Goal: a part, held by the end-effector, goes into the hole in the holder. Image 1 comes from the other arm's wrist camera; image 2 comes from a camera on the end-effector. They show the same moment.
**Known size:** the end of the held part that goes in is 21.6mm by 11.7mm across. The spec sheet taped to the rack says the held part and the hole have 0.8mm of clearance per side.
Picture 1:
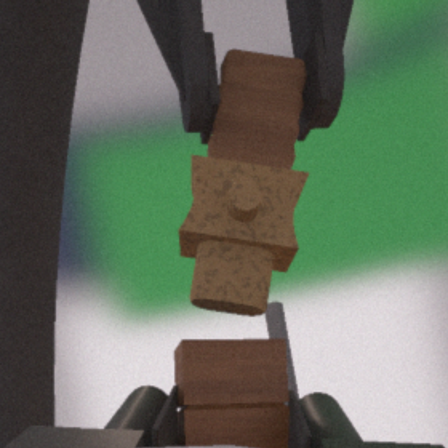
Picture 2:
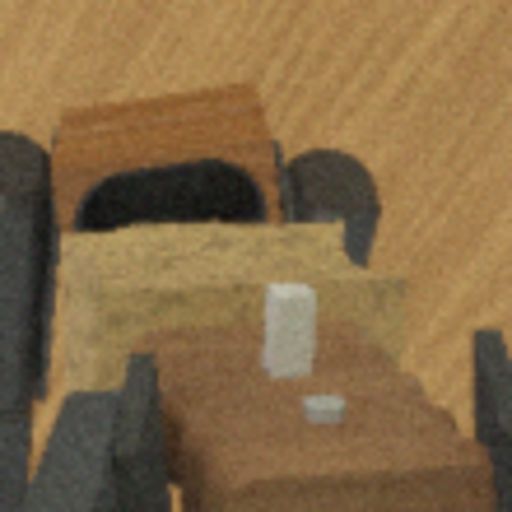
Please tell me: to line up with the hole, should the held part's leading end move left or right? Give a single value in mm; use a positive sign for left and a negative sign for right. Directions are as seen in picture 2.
+0.1
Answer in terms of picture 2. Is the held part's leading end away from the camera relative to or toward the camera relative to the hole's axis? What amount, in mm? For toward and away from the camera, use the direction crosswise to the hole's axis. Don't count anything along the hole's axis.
Away, 2.8 mm
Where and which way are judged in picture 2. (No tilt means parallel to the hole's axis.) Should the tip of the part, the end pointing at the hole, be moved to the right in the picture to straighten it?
Yes
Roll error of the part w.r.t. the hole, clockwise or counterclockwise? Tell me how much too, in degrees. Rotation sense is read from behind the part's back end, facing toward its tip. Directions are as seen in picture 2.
Clockwise, 9 degrees
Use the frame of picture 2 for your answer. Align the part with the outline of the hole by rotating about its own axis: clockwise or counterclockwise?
Counterclockwise
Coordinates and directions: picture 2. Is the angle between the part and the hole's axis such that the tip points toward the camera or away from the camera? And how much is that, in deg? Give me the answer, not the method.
Away, 1 degree
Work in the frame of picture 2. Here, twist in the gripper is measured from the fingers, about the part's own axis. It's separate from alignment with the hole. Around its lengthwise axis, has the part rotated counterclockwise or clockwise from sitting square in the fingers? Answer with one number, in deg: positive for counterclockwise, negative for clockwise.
-7
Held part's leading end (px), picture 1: (227, 307)
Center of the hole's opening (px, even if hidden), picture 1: (227, 344)
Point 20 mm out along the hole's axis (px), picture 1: (224, 275)
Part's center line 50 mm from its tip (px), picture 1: (253, 139)
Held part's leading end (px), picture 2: (173, 268)
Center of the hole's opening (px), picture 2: (170, 222)
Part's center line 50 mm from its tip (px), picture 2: (285, 420)
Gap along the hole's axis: 9.9 mm
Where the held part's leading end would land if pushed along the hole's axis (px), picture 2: (172, 243)
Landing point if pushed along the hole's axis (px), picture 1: (228, 343)
